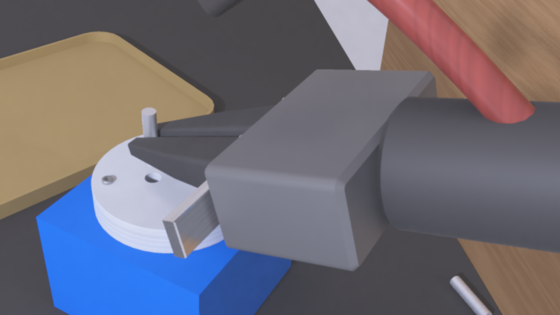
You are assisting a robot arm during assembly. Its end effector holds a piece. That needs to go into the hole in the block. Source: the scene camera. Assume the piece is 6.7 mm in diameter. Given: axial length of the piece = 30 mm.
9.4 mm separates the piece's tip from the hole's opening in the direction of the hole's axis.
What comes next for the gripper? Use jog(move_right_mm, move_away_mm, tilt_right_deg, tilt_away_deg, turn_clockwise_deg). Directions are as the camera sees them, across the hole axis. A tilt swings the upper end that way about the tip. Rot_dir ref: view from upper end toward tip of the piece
jog(-0.2, 0.2, 0, 0, 0)
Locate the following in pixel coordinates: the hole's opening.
[152, 177]
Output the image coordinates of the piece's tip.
[152, 162]
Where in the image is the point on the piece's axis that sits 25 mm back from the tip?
[149, 119]
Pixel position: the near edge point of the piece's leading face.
[152, 166]
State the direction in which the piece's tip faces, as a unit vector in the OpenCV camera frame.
[-0.06, 0.80, 0.60]
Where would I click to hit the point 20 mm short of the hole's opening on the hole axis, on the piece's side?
[150, 144]
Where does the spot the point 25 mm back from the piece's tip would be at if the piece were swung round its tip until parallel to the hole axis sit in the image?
[149, 119]
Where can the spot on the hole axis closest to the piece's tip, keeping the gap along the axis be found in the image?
[151, 162]
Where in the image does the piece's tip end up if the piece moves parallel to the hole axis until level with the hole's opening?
[153, 177]
